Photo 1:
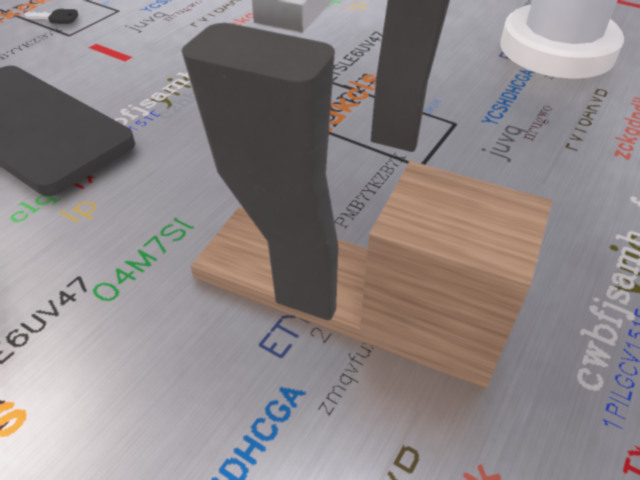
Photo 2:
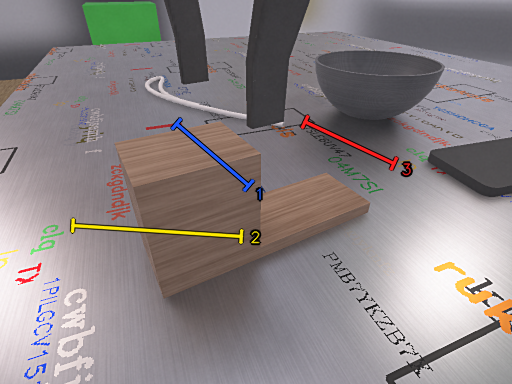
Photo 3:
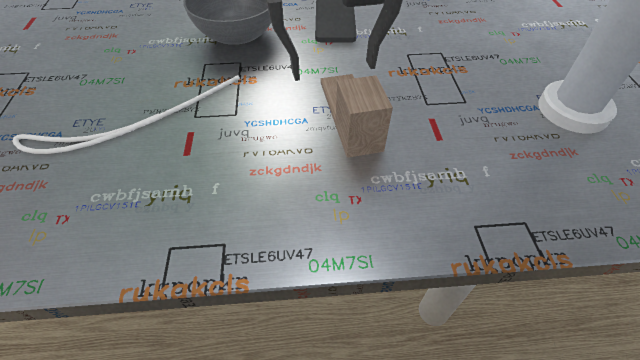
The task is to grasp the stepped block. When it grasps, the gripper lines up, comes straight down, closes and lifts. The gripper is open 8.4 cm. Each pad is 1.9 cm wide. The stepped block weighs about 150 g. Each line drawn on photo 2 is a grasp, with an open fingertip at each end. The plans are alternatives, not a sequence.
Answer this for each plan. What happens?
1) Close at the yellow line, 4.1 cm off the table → It slips out as the fingers close.
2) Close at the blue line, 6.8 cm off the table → It slips out of the fingers as they lift.
